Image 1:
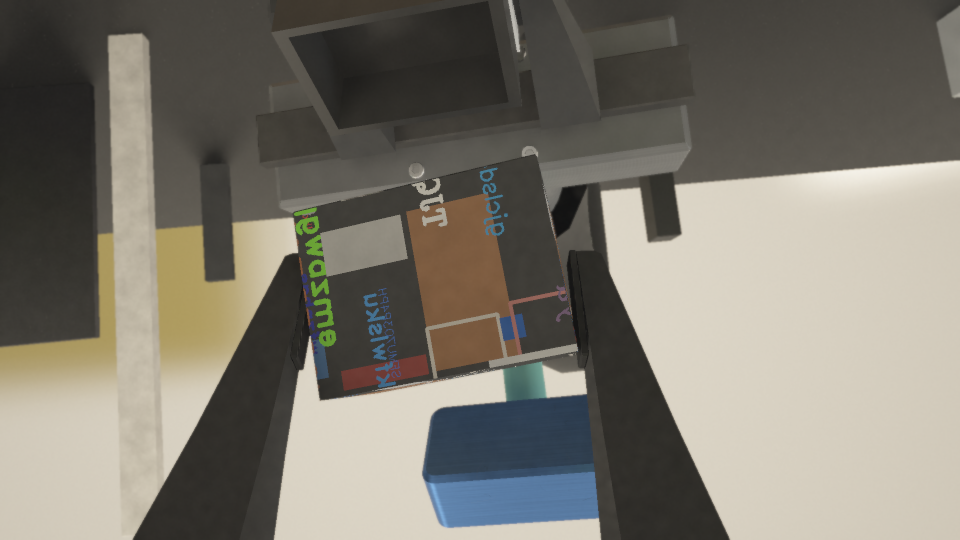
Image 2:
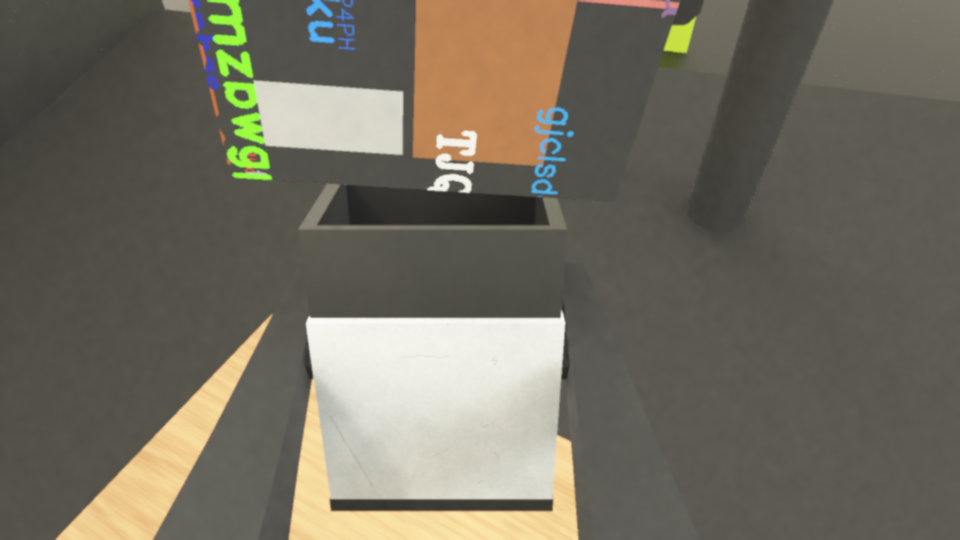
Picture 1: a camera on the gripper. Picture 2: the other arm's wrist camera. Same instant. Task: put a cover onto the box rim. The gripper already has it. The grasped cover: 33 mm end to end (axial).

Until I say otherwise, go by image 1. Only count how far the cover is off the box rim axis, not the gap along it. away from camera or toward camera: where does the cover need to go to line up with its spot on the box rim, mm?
toward camera, 16 mm
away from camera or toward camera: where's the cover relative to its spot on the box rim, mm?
away from camera, 16 mm
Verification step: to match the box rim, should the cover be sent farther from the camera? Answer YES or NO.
NO
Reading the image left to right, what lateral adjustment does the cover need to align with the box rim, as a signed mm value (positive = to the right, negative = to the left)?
-5 mm
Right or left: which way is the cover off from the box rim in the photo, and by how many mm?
Right, 5 mm
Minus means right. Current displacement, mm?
-5 mm
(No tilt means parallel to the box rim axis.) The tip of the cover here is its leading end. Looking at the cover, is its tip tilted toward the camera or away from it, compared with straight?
toward
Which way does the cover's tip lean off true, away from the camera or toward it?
Toward
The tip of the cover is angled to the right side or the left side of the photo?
It is angled to the left side.
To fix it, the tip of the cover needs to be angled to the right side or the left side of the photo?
It needs to be angled to the right side.
